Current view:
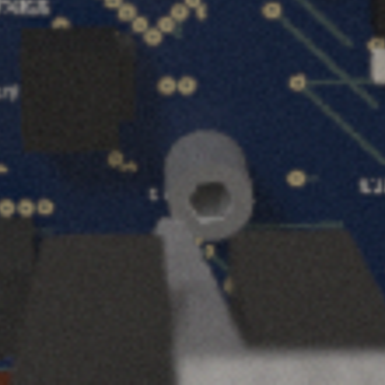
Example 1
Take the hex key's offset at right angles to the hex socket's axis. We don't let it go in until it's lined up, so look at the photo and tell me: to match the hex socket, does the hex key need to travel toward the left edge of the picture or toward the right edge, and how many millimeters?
Toward the right edge, 4.3 mm
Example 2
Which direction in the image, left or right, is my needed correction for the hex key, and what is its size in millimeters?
Right, 4.3 mm
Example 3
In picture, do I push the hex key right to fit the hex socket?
Yes
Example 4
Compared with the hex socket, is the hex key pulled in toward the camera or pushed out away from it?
Pulled in
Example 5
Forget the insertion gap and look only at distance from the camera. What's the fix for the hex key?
Move it away from the camera.
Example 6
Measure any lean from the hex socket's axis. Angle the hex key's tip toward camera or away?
toward
